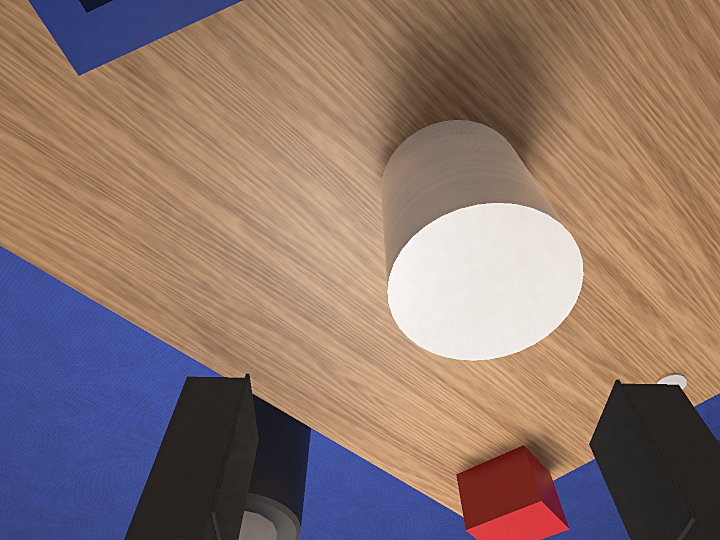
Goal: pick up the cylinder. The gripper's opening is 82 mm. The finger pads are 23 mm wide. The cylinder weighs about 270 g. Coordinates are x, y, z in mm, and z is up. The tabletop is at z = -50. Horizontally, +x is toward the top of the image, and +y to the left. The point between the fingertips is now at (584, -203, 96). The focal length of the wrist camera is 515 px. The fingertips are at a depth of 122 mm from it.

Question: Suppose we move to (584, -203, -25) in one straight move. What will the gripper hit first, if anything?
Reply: The cylinder

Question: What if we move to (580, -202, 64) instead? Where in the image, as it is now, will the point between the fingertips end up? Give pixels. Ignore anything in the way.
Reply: (411, 333)

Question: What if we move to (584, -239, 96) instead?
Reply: (581, 411)

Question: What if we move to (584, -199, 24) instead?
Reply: (394, 249)

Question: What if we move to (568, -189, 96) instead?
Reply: (370, 453)
